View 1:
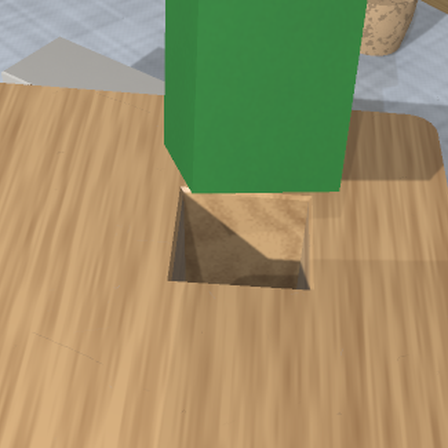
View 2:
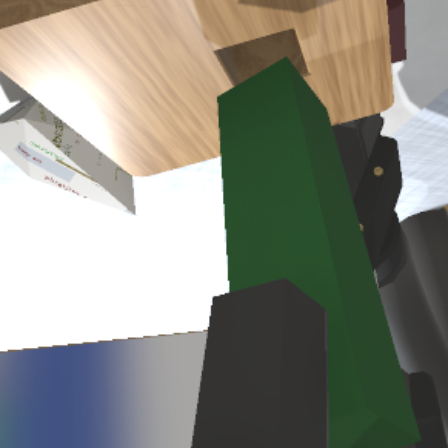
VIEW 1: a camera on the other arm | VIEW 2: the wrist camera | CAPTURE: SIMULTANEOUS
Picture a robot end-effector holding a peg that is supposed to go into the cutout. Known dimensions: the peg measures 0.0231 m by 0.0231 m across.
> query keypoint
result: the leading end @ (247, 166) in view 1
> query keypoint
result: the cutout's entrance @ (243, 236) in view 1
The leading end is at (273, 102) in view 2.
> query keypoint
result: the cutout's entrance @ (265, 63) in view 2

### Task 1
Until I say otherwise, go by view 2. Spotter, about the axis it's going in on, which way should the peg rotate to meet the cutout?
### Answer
Clockwise

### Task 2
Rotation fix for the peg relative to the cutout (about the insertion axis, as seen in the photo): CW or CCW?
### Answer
CW

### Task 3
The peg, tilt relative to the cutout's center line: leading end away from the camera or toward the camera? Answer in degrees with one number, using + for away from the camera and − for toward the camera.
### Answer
18

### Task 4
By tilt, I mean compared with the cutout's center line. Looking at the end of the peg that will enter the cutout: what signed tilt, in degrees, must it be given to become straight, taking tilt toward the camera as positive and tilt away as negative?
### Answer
18°

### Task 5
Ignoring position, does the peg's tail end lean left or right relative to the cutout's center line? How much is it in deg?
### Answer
Left, 1°
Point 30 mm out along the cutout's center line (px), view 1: (252, 77)
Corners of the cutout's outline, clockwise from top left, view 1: (183, 189), (309, 198), (310, 287), (171, 278)
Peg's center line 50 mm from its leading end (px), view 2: (298, 240)
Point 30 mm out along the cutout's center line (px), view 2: (283, 149)
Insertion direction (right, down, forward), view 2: [-0.22, -0.87, 0.44]
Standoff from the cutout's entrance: 14.5 mm
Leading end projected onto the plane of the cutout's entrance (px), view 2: (265, 63)
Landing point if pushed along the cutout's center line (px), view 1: (243, 235)

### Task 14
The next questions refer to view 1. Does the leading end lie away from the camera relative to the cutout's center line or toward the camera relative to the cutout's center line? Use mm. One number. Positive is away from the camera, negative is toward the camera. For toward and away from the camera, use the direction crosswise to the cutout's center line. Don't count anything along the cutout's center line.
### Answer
0.1
